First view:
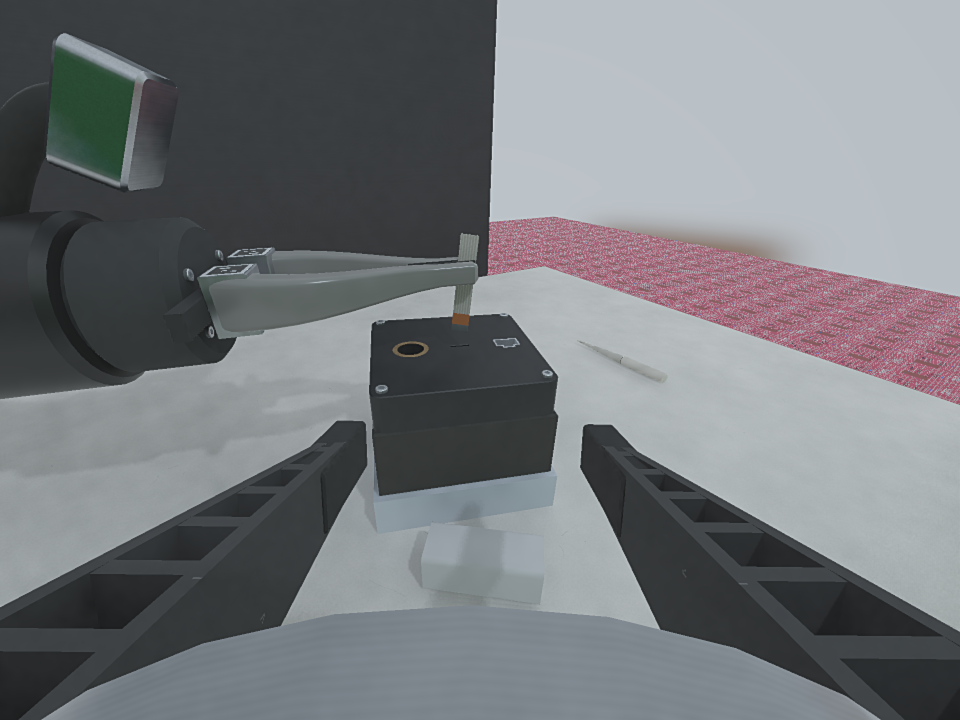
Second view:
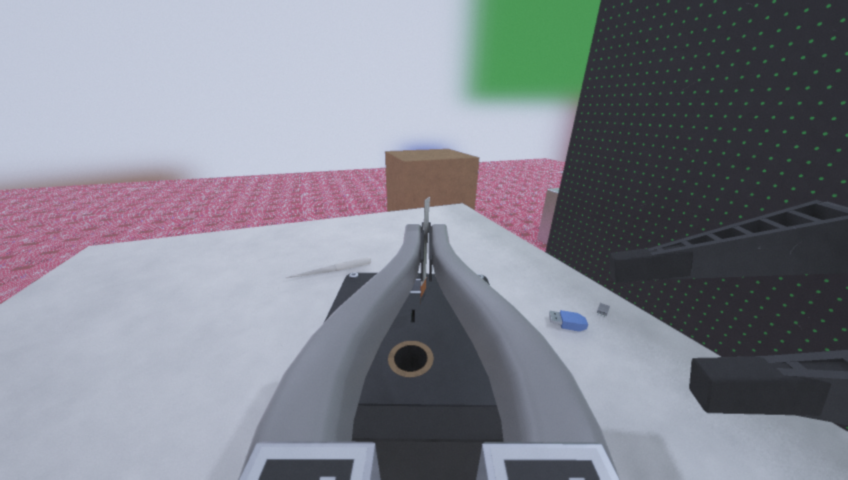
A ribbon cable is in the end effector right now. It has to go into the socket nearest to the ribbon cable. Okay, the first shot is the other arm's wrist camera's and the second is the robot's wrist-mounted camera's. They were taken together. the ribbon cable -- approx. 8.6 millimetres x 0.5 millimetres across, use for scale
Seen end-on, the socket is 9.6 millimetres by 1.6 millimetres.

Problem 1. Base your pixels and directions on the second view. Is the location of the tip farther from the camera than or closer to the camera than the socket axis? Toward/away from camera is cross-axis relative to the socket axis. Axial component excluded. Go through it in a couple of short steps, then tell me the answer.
The second view: tip at (422, 299), socket at (413, 315)
The first view: tip at (459, 331), socket at (459, 345)
Let g be the gap along the axis, d the offset away from the second view's camera, and s the offset to the right in the second view
s ≈ 4.7 mm
In the second view it looks 7.2 mm out along the axis: 0.77 g + 0.64 d - 0.01 s = 7.2
In the first view it looks -0.2 mm across the axis (right is positive): 0.98 d + 0.19 s = -0.2
Solving: g = 10.3 mm, d = -1.1 mm
So: Closer

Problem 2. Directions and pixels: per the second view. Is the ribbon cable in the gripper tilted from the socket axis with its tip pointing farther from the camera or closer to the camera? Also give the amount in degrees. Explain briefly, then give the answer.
Tip at (422, 299)
30 mm back along its center line: (425, 241)
If it were straight, that would be at (423, 244)
The difference has a component of 2.8 px farther from the camera
At about 0.98 px/mm, that's 2.8 / 0.98 = 2.9 mm
Its rear end leans asin(2.9 / 30) = 6° that way, so its tip points closer to the camera
So: 6° closer

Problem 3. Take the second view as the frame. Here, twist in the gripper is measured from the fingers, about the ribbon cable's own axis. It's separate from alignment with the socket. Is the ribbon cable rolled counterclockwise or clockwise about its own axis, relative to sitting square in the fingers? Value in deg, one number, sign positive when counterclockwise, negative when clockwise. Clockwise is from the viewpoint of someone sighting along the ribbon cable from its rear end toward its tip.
-14

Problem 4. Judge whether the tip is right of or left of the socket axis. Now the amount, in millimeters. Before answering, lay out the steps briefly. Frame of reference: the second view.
Tip at (422, 299), socket at (413, 315)
Gap along the axis ≈ 10.5 mm
Pushed straight in, it lands at (422, 317)
Its miss has a component of 9.3 px right
Scale that way ≈ 1.99 px/mm
Offset = 9.3 / 1.99 = 4.7 mm
So: 4.7 mm right

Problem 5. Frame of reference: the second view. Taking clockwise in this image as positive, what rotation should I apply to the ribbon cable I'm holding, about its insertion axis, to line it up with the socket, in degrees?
-14°

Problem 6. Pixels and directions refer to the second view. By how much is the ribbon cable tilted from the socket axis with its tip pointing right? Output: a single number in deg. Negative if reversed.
-2
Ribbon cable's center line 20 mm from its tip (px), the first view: (463, 295)
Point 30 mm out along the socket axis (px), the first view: (459, 292)
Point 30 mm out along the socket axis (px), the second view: (413, 263)
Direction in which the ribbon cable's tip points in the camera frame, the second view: [-0.04, 0.94, 0.33]
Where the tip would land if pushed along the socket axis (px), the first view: (459, 349)

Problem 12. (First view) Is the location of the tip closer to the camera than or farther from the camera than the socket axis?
Closer

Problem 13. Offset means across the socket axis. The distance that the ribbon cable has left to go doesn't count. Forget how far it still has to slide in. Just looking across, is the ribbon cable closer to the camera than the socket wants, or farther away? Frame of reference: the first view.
closer
